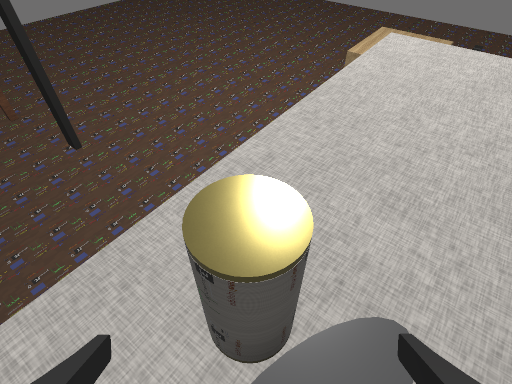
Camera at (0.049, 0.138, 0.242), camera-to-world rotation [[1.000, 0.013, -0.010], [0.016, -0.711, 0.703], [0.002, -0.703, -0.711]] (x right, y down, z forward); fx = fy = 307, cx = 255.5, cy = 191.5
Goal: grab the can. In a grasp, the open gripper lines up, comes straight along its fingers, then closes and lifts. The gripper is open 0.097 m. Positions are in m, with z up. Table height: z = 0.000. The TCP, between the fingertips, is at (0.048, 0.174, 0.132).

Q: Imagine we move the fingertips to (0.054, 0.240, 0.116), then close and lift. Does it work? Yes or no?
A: Yes

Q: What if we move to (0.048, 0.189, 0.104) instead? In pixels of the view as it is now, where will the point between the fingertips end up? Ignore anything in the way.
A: (255, 332)

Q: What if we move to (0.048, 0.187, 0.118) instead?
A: (255, 324)

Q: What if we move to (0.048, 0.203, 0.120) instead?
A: (255, 283)
